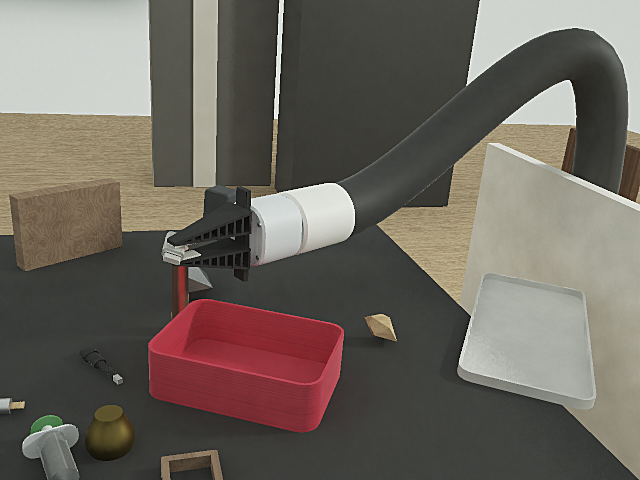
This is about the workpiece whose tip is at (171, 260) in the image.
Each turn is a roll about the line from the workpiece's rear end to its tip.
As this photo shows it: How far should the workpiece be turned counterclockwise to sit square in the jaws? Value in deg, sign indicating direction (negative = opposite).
19
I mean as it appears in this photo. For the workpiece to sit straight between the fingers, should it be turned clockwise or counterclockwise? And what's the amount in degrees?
Counterclockwise, 19°
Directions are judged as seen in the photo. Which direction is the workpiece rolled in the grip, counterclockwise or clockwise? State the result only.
Clockwise
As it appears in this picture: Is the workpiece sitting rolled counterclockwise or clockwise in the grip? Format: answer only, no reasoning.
Clockwise
